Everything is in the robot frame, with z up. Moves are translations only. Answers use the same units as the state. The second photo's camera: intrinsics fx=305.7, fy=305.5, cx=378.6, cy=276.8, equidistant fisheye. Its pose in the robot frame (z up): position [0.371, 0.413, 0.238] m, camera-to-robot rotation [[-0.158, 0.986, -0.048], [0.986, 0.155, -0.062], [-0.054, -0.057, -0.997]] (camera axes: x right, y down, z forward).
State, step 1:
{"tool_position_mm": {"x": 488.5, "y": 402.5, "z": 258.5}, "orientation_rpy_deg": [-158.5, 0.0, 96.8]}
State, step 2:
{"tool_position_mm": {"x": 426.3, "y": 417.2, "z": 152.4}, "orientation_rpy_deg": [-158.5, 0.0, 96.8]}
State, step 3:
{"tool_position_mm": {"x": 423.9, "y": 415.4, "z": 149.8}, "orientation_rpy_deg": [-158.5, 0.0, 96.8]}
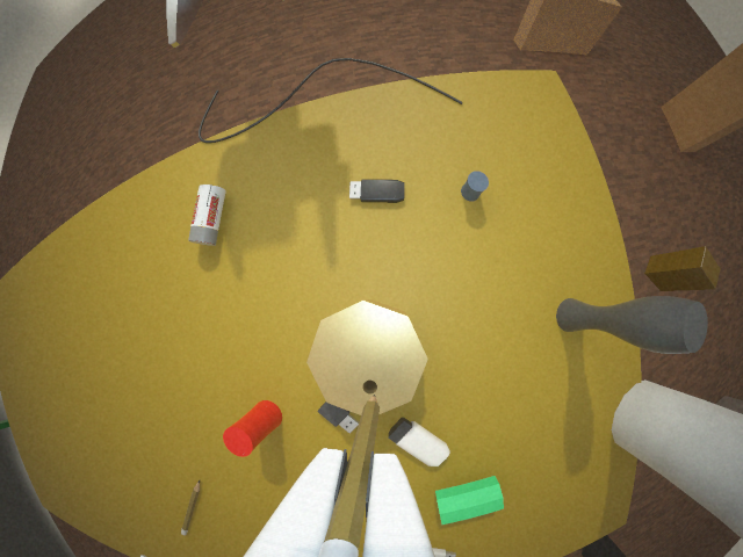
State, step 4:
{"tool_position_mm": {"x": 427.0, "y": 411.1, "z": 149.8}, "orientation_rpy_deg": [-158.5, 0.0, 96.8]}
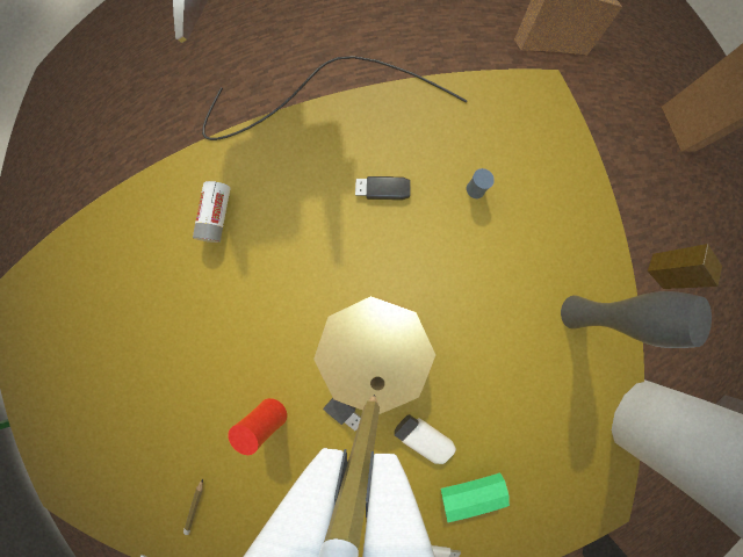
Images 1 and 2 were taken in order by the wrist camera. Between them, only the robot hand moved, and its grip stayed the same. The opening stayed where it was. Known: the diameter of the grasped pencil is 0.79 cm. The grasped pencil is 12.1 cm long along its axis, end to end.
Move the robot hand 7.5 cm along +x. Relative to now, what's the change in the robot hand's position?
{"x": 75.0, "y": 0.0, "z": 0.0}
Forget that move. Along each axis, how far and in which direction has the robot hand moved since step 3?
{"x": 3.1, "y": -4.3, "z": 0.0}
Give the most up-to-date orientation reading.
[-158.5, 0.0, 96.8]
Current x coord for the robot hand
427.0
